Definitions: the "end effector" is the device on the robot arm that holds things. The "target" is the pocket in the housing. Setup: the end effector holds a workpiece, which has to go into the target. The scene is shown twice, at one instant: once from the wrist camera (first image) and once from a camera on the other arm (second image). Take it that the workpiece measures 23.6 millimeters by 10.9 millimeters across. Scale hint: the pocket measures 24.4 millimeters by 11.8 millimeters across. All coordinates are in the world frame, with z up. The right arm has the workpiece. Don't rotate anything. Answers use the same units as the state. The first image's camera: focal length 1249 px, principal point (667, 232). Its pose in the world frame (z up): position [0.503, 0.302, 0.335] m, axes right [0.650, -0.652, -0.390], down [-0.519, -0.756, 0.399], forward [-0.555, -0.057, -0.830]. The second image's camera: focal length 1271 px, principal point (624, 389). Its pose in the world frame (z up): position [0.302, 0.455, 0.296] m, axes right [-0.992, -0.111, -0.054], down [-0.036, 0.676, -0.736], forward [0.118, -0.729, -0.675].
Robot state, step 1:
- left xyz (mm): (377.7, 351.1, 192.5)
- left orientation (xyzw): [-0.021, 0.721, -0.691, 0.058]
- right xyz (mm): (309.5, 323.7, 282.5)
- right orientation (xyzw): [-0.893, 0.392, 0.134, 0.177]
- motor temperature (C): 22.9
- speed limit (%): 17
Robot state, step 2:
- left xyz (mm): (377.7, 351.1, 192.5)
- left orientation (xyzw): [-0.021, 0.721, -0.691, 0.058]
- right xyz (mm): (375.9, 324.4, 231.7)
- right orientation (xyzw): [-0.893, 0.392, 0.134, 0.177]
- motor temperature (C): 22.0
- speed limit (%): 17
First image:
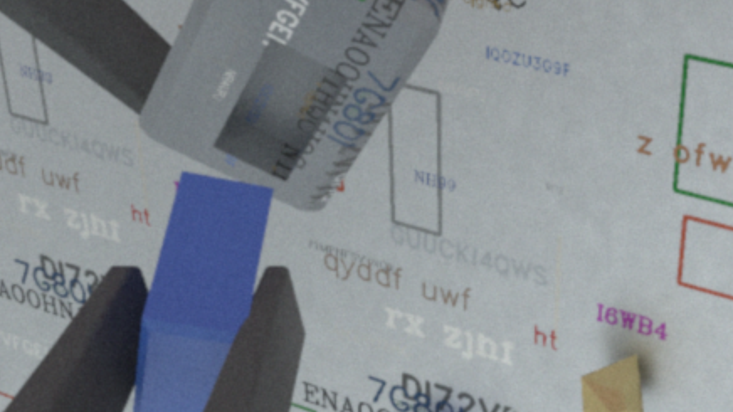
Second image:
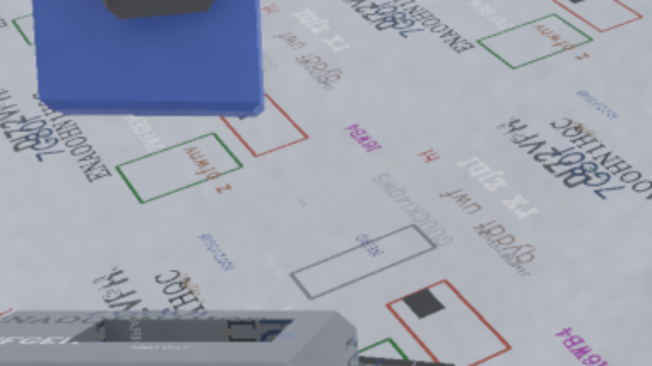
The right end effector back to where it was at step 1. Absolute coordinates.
(309.5, 323.7, 282.5)

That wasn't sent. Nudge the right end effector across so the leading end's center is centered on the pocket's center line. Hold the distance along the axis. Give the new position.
(375.6, 324.2, 231.6)
